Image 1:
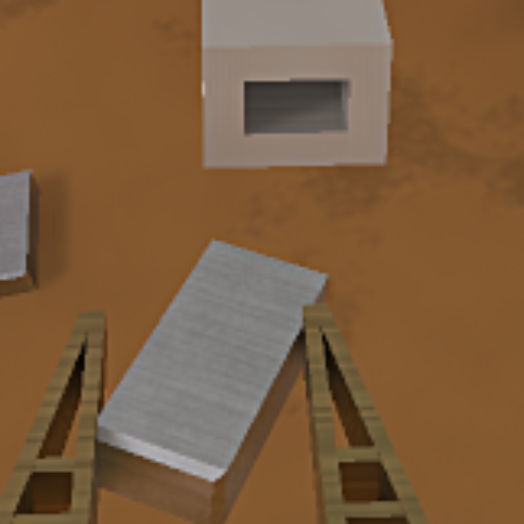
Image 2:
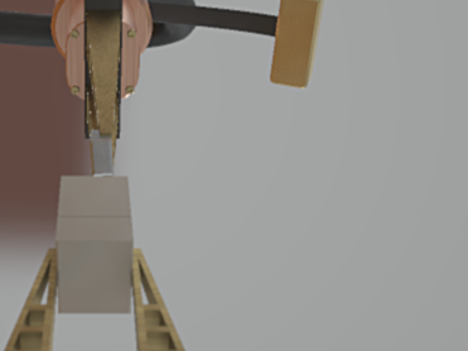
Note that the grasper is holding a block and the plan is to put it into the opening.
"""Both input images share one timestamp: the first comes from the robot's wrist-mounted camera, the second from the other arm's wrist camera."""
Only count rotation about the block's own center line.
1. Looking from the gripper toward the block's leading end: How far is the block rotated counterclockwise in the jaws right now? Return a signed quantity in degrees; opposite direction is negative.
-4
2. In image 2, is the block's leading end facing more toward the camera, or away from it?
toward
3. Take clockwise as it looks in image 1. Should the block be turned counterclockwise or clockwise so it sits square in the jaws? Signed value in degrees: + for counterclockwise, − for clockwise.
4
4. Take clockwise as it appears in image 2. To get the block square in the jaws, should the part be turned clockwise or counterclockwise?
clockwise
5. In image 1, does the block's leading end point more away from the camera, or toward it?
away
